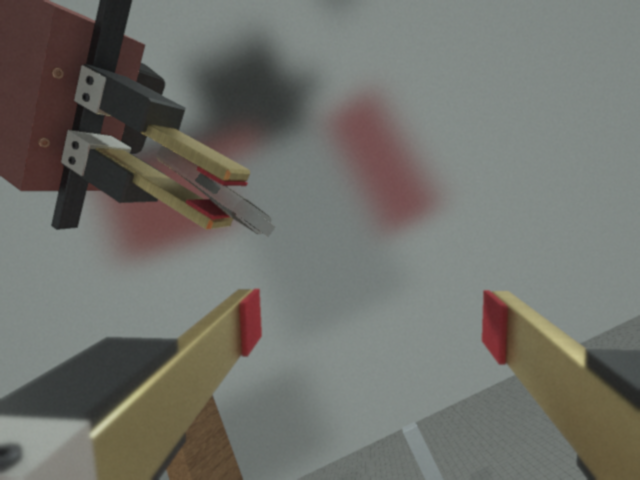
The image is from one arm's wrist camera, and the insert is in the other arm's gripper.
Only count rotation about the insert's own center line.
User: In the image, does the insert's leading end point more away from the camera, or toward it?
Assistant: Toward

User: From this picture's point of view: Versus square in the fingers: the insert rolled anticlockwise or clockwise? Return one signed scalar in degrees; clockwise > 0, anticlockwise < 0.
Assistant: 22
